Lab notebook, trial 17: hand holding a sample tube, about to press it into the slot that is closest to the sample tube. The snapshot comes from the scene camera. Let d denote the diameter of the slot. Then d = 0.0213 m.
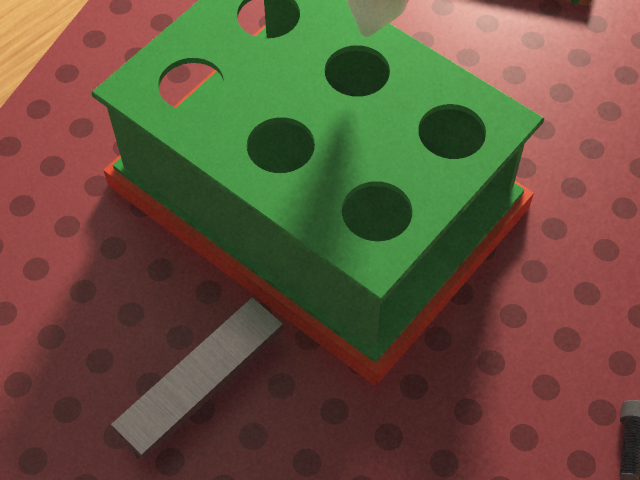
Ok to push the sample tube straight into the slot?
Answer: No. Swing the sample tube's upper end 8.6° left and 4.1° away from the camera, pivoting on its leading end. Shift the sample tube 2 mm left and 6 mm towards the camera. Then push it straight in.
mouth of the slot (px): (357, 70)
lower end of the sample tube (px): (366, 30)
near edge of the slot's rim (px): (356, 96)
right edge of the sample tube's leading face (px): (373, 31)
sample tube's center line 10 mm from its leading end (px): (372, 11)
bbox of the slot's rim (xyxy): [324, 45, 389, 96]
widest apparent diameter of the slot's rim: 65 px
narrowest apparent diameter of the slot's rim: 51 px
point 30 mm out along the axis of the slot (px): (359, 7)
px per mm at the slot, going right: 3.1
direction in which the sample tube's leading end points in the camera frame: [-0.14, 0.43, 0.89]
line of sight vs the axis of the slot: 39.1°
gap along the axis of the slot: 13 mm
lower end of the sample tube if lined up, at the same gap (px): (358, 44)
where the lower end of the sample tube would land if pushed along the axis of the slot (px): (365, 56)
